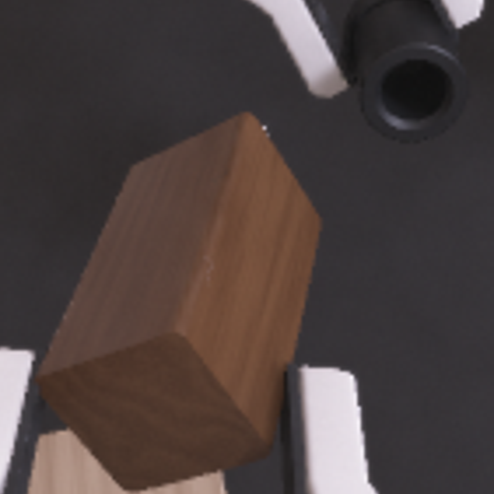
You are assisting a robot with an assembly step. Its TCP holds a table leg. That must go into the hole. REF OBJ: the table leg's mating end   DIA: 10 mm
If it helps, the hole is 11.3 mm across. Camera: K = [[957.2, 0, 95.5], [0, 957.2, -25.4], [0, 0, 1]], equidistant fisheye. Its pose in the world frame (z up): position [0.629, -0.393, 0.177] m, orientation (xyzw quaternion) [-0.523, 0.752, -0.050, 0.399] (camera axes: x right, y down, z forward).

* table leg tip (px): [242, 141]
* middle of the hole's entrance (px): [414, 95]
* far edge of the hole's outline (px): [415, 124]
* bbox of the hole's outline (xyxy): [381, 65, 447, 124]
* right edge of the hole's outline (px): [447, 92]
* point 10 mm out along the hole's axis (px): [421, 125]
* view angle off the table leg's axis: 29.8 degrees
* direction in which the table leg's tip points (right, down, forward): [0.28, -0.32, 0.90]
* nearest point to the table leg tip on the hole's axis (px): [414, 97]
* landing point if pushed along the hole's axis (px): [242, 139]
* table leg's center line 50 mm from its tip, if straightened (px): [221, 339]
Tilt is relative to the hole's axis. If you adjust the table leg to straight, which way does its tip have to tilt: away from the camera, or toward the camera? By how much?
Toward the camera, 3.0 degrees
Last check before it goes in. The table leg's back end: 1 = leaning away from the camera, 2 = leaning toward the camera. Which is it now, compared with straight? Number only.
2
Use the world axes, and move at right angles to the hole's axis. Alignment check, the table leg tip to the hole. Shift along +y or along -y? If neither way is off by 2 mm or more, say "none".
-y
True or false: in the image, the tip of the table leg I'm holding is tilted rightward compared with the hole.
True
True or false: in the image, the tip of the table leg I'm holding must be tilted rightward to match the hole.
False
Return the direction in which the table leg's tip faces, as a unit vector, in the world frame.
[0.79, -0.07, -0.61]
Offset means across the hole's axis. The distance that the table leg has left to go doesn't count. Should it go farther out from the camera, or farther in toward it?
Farther in toward the camera, 6.1 mm.
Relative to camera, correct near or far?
Near
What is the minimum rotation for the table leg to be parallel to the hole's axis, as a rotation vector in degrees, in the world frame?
[2, -5, 3]
